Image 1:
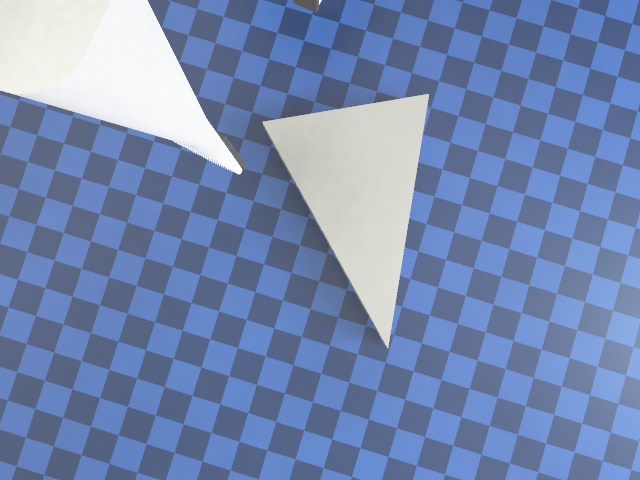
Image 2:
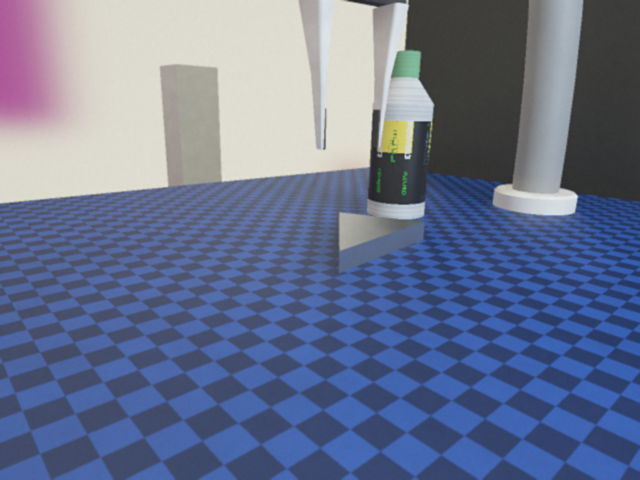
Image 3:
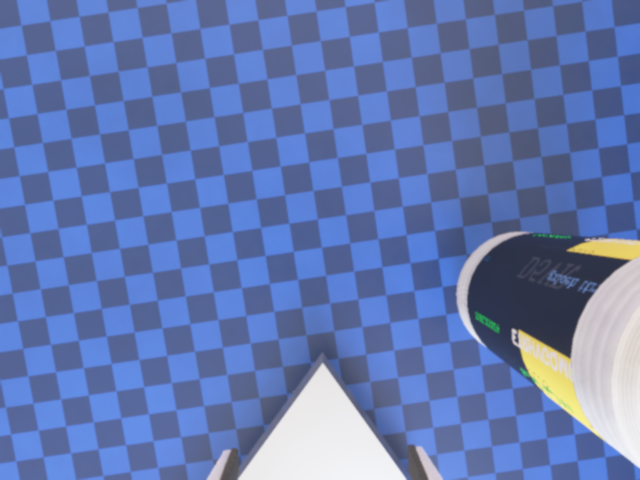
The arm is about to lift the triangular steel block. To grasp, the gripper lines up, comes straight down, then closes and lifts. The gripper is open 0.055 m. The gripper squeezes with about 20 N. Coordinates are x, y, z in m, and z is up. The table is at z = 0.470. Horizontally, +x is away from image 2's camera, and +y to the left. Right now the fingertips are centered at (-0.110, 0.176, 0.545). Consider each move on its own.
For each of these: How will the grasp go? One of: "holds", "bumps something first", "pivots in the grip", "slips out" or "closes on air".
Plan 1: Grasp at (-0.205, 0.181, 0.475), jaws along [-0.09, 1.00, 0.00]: pivots in the grip
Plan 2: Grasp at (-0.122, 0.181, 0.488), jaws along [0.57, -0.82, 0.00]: closes on air
